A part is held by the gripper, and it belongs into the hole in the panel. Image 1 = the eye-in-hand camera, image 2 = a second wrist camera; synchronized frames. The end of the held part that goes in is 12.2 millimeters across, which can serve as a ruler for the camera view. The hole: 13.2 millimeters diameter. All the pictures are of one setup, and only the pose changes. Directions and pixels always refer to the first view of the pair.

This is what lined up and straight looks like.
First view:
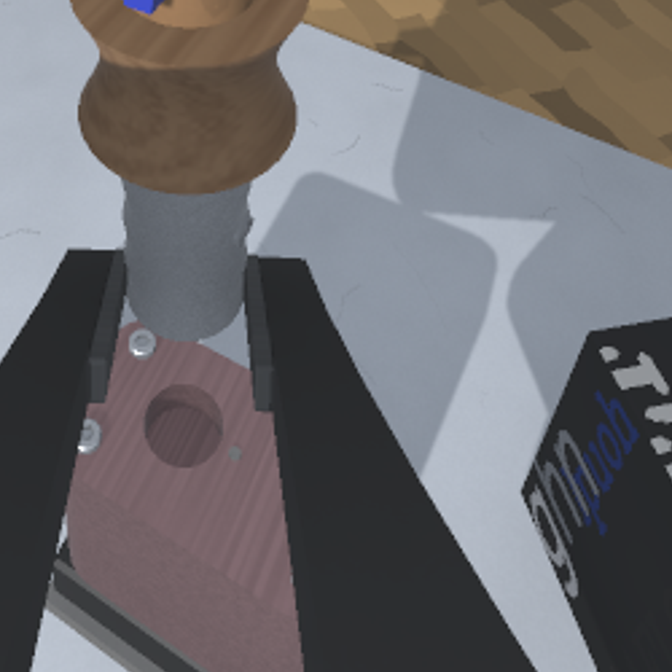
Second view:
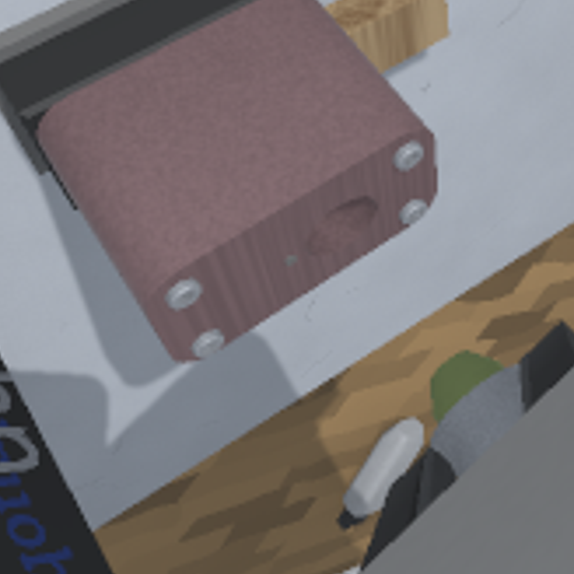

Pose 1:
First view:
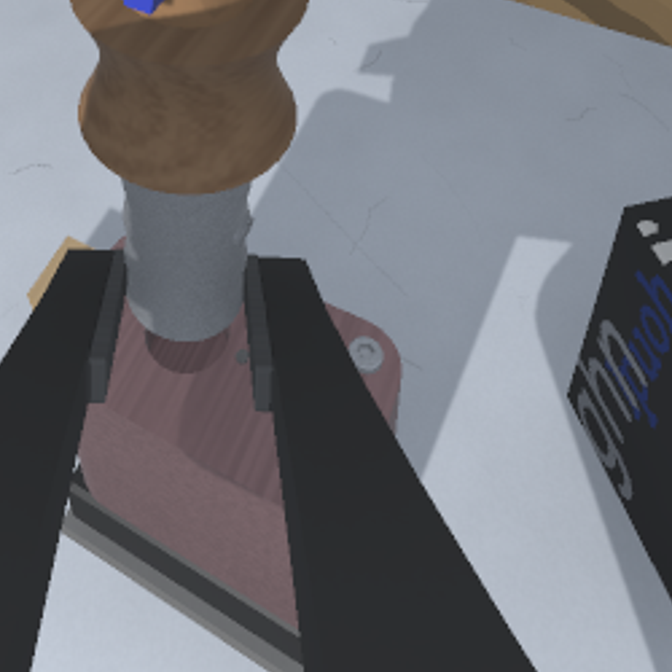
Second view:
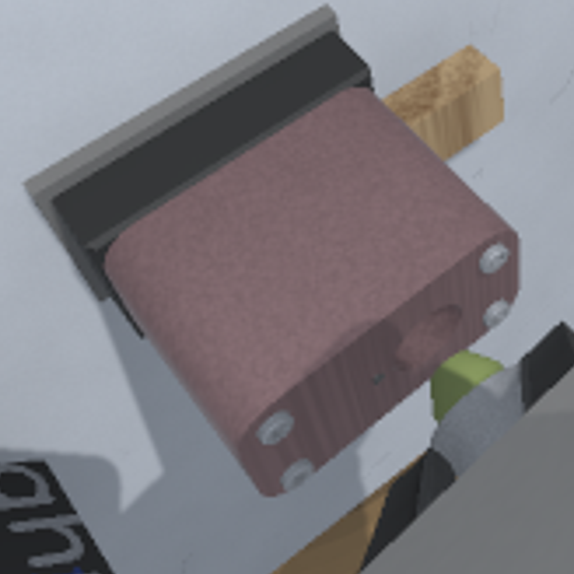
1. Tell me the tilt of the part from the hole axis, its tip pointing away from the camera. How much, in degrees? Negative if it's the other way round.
-1
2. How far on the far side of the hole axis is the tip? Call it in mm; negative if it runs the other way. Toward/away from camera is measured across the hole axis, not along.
-1.5

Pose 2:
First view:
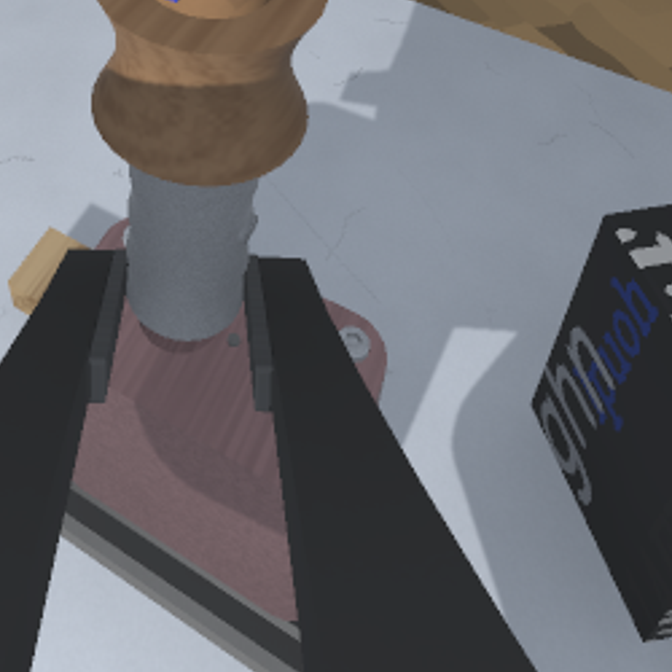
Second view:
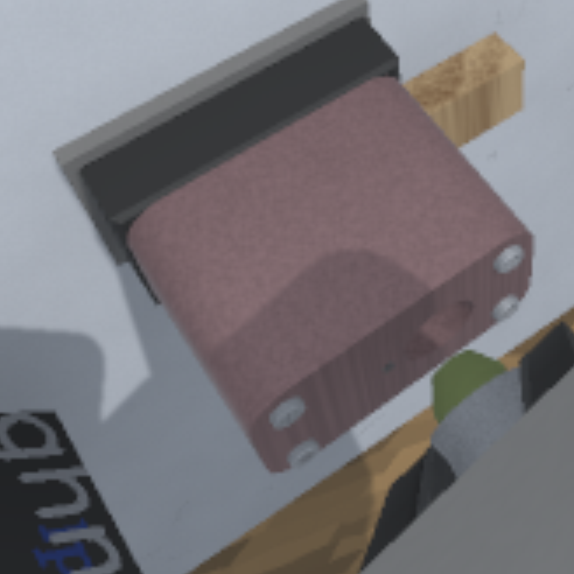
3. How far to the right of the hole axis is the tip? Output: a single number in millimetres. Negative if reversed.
0.3
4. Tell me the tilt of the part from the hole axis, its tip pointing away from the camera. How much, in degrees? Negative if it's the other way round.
-1
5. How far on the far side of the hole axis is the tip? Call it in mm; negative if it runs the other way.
-5.3

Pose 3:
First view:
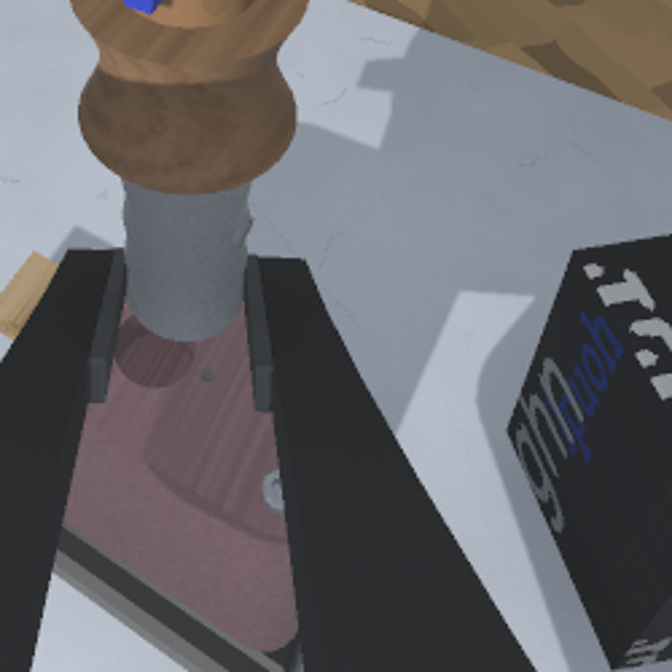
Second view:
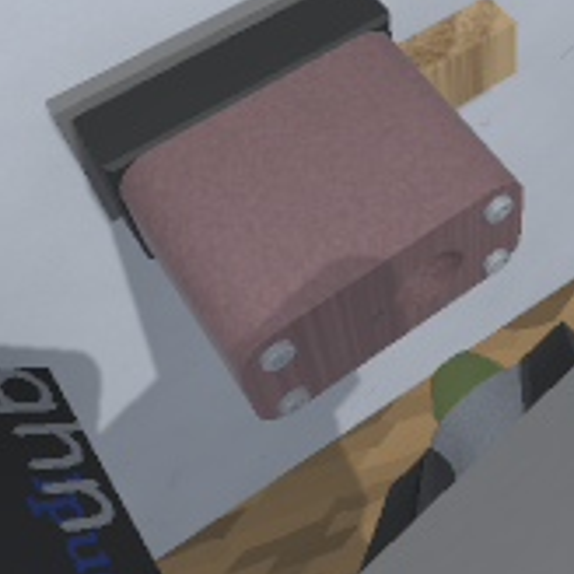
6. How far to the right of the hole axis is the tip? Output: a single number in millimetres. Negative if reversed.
4.6
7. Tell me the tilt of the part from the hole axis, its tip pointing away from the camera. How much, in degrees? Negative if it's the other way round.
0
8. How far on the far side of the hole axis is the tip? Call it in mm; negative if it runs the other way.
-3.6
